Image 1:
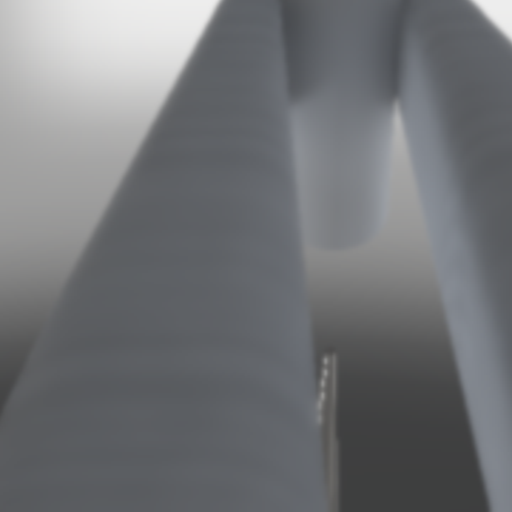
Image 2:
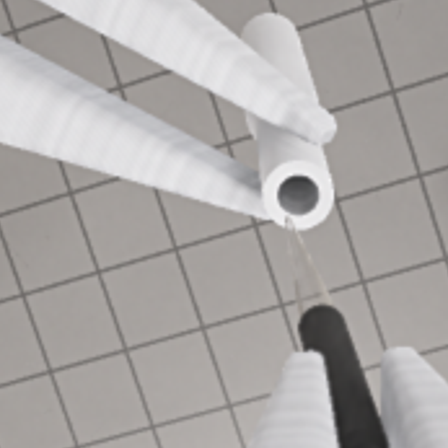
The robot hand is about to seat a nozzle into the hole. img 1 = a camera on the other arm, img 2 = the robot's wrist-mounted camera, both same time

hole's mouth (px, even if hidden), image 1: [331, 206]
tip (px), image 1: [330, 350]
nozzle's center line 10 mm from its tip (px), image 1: [327, 404]
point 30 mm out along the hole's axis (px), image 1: [324, 392]
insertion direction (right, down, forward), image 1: [0.00, -0.82, -0.57]
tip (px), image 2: [287, 218]
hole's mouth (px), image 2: [298, 195]
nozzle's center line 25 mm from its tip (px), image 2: [305, 275]
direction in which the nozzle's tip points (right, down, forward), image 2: [-0.07, -0.30, 0.95]
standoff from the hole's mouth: 19.0 mm
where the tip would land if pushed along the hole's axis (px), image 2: [282, 186]
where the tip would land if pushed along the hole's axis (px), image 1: [335, 228]
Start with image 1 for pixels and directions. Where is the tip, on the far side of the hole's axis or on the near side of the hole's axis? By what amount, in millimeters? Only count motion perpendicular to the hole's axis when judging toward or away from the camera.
near side, 2.9 mm
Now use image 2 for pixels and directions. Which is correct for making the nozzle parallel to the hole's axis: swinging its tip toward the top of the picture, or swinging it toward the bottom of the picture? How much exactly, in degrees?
down, 2.1 degrees
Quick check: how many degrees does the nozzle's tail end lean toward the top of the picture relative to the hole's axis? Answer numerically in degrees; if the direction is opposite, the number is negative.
-2.1
